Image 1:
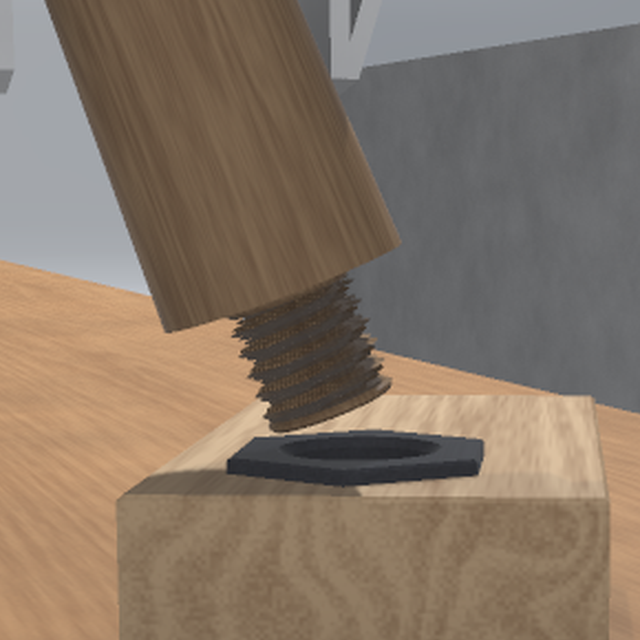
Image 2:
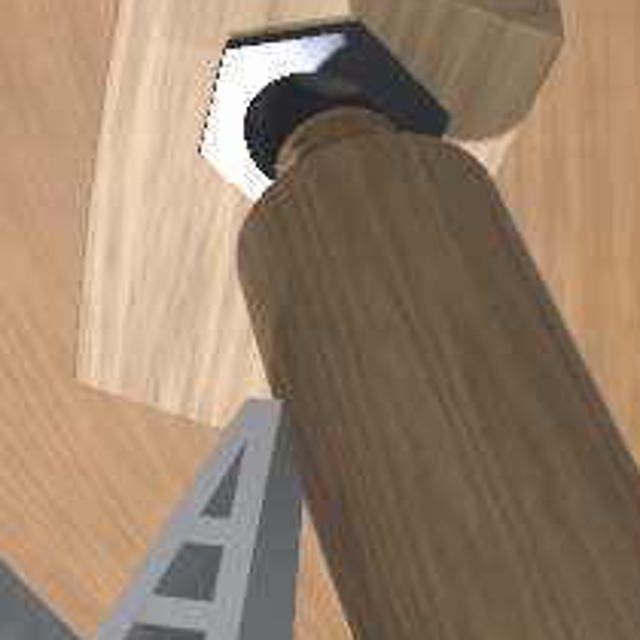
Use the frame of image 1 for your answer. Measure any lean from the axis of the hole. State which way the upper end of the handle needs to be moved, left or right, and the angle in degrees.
Right, 20.6 degrees
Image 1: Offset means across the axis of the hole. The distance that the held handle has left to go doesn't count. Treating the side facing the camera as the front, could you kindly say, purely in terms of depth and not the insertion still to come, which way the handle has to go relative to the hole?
Toward the back
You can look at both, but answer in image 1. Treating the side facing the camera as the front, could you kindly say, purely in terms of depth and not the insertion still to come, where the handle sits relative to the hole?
In front of it
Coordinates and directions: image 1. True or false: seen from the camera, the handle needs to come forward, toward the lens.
False
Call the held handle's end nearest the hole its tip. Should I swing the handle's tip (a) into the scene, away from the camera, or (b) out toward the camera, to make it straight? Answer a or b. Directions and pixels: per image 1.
b
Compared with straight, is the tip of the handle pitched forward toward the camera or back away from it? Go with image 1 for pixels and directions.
The tip is pitched back away from the camera.
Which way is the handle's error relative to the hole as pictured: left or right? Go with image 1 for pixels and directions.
Left
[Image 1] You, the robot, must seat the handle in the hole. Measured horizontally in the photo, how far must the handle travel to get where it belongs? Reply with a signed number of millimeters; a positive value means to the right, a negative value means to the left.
+3.2 mm
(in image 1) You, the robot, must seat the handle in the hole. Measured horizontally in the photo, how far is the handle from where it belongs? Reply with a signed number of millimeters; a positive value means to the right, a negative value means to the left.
-3.2 mm
